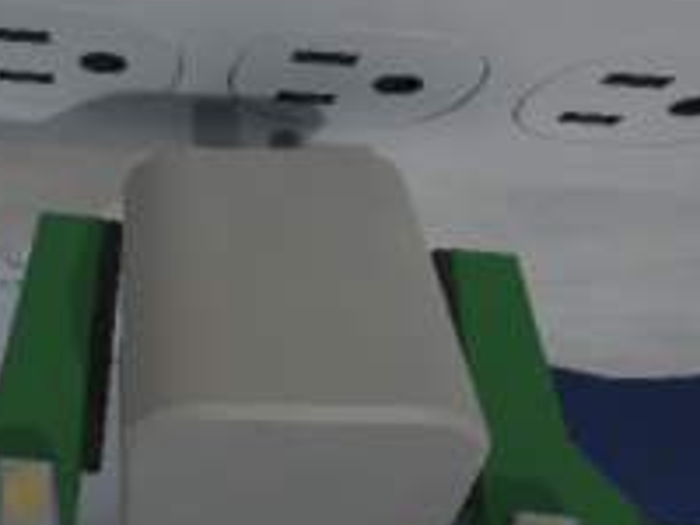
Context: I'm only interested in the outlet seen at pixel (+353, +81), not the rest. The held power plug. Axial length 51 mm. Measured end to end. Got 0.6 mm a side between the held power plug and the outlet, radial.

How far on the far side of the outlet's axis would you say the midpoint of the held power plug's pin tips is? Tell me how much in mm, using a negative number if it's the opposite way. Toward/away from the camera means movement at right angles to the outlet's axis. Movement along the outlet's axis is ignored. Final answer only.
13.6
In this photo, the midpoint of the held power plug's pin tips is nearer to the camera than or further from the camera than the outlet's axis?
Further
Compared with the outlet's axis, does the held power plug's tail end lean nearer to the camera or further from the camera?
Nearer
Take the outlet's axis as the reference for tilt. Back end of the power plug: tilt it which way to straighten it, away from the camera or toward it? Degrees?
Away from the camera, 23°
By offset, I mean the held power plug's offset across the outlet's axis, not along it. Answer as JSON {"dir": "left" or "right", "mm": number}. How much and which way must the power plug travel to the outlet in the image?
{"dir": "right", "mm": 15.1}
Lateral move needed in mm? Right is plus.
15.1 mm
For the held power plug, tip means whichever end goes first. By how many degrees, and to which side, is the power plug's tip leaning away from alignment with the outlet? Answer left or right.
7 degrees, left
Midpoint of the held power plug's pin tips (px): (244, 138)
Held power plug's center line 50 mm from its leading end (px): (294, 484)
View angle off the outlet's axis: 65°
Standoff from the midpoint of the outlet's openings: 2.8 mm
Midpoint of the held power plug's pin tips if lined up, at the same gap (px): (354, 101)
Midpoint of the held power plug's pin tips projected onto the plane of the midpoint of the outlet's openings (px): (244, 120)
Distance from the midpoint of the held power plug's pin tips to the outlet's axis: 20.3 mm
